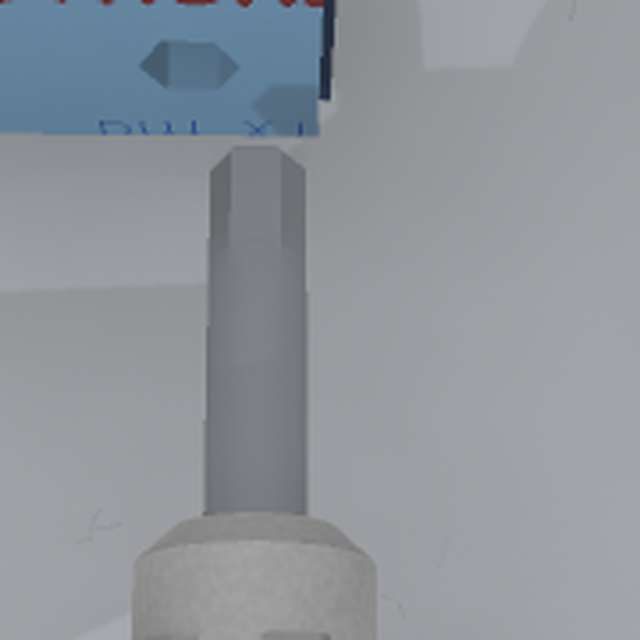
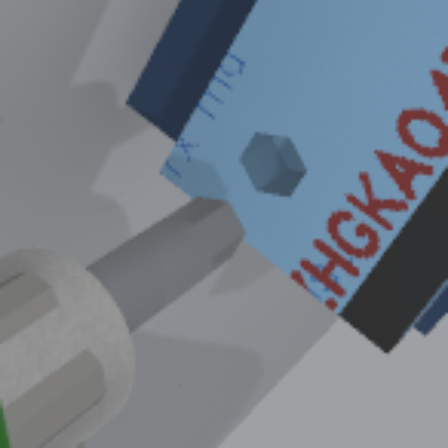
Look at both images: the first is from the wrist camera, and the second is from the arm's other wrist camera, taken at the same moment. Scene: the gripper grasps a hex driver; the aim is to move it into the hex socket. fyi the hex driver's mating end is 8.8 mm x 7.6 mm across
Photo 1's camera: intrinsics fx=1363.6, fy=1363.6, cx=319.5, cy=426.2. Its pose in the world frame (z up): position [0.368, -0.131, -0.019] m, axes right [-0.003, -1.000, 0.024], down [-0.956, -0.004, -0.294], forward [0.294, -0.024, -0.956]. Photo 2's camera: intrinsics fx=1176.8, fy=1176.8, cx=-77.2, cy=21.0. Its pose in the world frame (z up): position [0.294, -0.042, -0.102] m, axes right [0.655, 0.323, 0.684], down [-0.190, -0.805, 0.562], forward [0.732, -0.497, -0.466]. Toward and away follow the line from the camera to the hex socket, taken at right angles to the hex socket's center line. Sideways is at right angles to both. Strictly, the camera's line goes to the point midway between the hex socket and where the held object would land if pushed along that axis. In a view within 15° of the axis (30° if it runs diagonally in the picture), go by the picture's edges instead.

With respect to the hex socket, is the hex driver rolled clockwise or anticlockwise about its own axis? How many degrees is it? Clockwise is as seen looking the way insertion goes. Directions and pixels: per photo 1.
Anticlockwise, 2 deg
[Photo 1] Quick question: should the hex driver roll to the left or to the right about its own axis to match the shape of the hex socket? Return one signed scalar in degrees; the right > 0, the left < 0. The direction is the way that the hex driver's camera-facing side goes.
2
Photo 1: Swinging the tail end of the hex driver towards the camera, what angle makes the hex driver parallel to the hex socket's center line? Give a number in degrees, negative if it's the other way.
0
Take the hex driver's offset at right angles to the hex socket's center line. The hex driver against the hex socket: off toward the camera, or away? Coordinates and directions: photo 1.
toward the camera
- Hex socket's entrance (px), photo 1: [189, 66]
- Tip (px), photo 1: [258, 164]
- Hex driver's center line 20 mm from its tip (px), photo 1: [256, 369]
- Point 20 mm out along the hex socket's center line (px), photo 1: [184, 261]
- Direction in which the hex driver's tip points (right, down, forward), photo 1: [-0.01, -0.95, 0.30]
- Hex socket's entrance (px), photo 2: [272, 164]
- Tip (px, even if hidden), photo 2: [216, 225]
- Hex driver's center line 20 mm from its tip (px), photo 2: [137, 279]
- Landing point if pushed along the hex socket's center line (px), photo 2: [252, 201]
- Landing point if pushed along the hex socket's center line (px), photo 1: [259, 65]
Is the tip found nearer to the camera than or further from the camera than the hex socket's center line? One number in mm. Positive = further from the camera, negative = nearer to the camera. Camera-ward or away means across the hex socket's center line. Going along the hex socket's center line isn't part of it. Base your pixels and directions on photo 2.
6.0
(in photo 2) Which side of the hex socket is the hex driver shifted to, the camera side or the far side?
The far side, 6.0 mm.
